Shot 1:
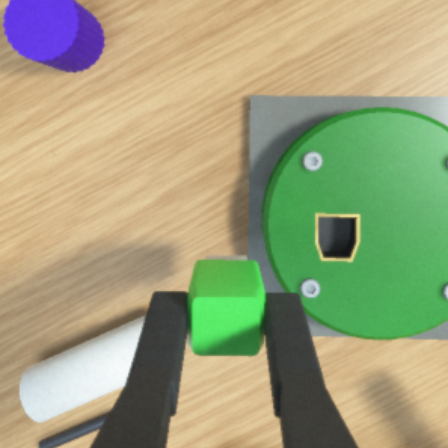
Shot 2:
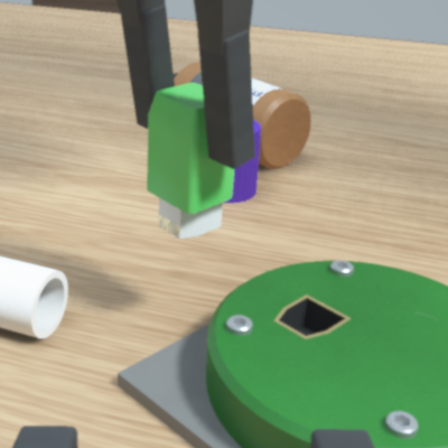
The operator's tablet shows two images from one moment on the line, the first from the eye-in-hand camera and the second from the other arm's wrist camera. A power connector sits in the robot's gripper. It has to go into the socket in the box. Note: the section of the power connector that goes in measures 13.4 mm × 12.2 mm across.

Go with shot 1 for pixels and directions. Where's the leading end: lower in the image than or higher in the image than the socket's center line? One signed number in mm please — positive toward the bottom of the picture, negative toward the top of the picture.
9.1
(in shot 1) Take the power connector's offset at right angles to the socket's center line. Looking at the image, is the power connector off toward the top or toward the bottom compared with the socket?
It's off toward the bottom of the image.
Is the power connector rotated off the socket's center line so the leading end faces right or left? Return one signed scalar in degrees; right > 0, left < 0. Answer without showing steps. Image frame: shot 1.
-2.2
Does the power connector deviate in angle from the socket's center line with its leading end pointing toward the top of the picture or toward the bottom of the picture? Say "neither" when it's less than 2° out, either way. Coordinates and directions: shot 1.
neither
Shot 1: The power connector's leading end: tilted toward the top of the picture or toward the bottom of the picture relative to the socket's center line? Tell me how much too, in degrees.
0.1° up
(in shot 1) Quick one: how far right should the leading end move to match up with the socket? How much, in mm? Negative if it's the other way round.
36.2
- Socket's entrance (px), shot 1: [337, 237]
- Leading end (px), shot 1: [226, 277]
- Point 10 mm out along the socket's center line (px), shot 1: [343, 244]
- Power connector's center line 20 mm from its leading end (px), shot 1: [226, 300]
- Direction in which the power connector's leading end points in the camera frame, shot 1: [0.00, -0.04, 1.00]
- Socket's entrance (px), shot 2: [309, 317]
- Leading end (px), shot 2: [187, 225]
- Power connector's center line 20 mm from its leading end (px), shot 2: [191, 157]
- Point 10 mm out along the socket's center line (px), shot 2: [313, 284]
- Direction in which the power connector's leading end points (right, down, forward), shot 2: [-0.05, 0.88, 0.47]
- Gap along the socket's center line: 15.3 mm
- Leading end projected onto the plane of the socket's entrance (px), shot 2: [186, 274]
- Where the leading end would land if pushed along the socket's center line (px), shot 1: [227, 263]
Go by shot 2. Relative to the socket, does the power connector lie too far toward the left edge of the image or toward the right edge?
It lies too far toward the left edge.
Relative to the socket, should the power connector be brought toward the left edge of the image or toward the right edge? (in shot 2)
It should be brought toward the right edge.
